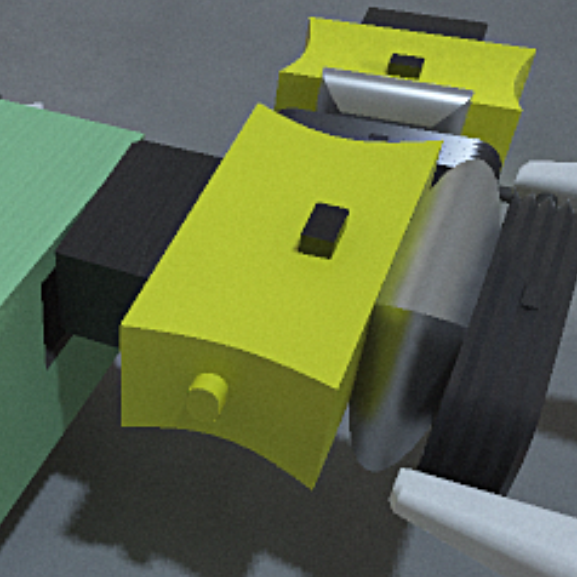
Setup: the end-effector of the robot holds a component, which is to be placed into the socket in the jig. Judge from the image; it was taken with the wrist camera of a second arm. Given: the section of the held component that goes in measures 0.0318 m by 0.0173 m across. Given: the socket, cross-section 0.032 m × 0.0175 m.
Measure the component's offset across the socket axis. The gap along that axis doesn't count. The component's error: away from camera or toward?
Toward the camera.
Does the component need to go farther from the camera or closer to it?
Farther from the camera, by 4.1 mm.
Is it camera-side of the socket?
Yes.
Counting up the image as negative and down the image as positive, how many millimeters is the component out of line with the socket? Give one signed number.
-6.6 mm
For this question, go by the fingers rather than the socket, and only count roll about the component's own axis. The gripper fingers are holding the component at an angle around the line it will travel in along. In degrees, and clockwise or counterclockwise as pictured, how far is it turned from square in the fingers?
2.9 degrees, clockwise
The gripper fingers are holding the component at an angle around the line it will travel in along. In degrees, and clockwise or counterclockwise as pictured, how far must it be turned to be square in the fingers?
2.9 degrees, counterclockwise
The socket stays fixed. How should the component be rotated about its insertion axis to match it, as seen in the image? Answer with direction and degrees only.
clockwise 3.4 degrees
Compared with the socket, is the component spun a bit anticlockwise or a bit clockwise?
anticlockwise
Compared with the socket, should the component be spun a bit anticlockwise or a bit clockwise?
clockwise
